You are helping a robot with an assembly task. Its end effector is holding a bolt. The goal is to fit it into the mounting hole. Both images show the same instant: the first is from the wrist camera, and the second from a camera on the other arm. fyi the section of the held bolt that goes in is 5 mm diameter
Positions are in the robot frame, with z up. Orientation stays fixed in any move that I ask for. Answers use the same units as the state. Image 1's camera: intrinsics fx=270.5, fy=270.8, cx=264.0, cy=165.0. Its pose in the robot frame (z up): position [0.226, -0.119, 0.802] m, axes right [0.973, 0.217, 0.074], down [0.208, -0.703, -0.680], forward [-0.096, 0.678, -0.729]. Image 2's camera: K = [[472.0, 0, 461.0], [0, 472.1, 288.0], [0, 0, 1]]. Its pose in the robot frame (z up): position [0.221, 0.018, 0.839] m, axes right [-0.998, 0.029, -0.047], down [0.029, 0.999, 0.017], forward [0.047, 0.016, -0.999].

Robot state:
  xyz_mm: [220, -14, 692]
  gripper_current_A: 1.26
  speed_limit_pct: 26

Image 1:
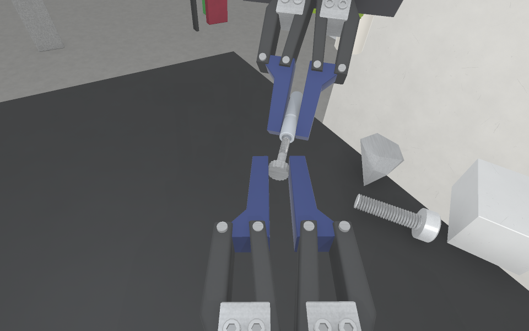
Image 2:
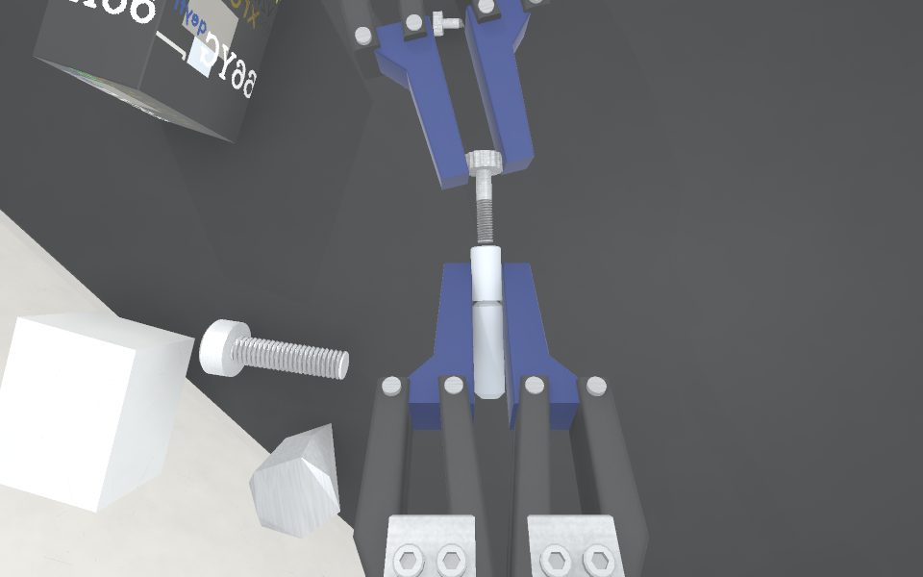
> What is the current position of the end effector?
[220, -14, 692]
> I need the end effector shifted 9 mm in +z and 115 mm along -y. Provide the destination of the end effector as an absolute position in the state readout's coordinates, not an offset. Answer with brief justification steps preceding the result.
Now at [220, -14, 692]
Move by [0, -115, 9]
x: 220 + 0 = 220
y: -14 - 115 = -129
z: 692 + 9 = 701
Answer: [220, -129, 701]
